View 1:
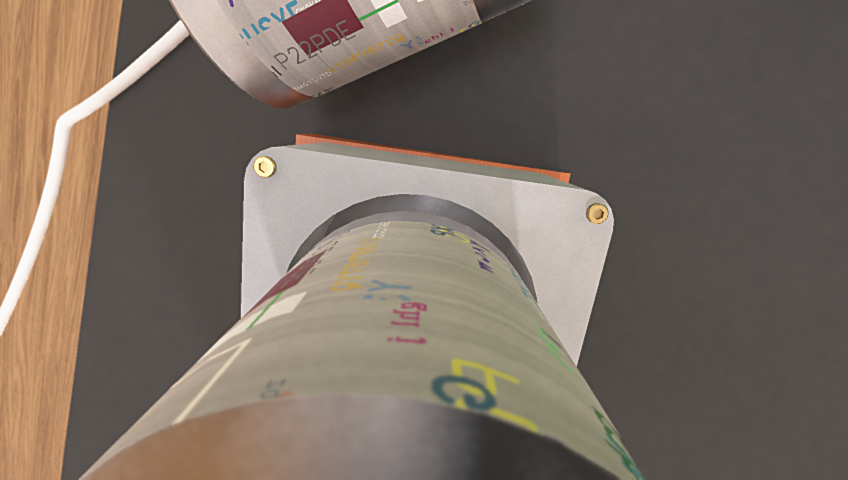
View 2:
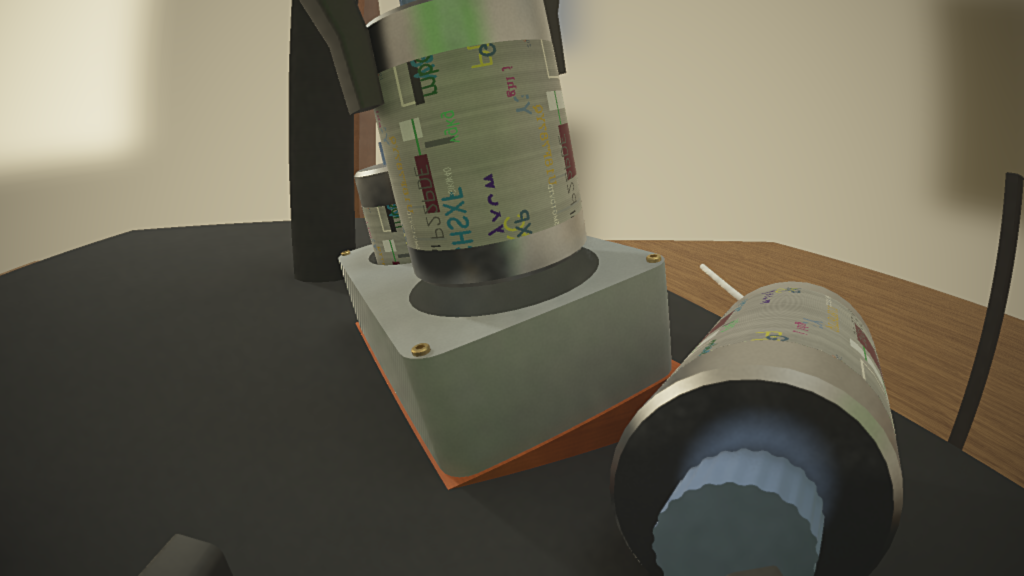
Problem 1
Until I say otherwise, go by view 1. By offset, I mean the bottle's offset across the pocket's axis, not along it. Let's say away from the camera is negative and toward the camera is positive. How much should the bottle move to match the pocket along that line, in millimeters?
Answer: -1.5 mm
